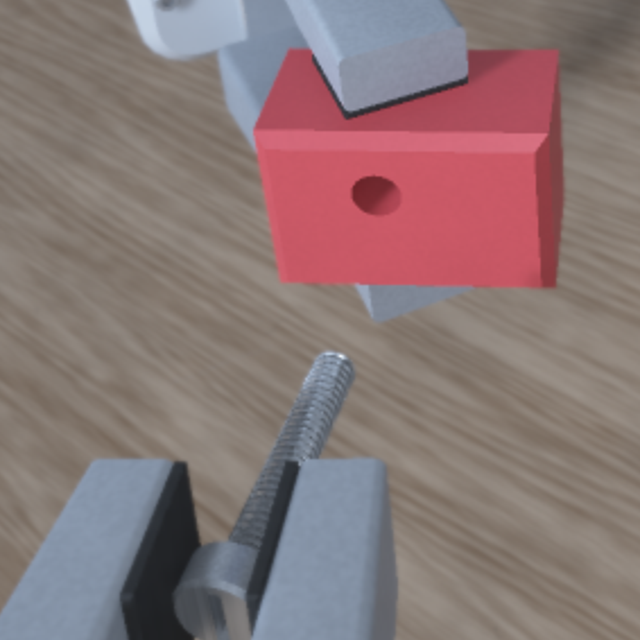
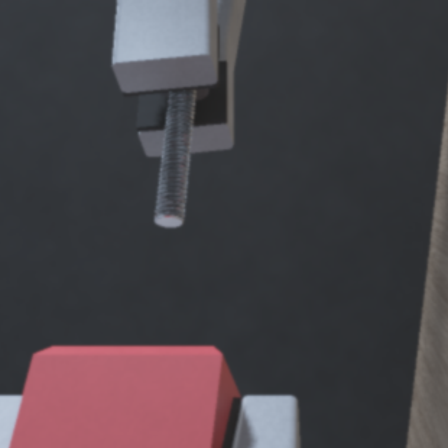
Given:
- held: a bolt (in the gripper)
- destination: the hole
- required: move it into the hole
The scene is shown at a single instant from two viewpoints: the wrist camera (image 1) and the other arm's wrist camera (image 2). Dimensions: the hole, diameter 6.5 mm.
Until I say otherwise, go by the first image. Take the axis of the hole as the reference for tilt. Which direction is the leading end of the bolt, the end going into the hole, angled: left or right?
right
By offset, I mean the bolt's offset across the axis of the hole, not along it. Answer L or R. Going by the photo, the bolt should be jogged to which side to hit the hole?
L
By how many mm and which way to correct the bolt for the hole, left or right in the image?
0.9 mm left
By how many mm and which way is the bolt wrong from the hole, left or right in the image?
0.9 mm right
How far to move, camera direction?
1.5 mm toward the camera.
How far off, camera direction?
1.5 mm too far from the camera.
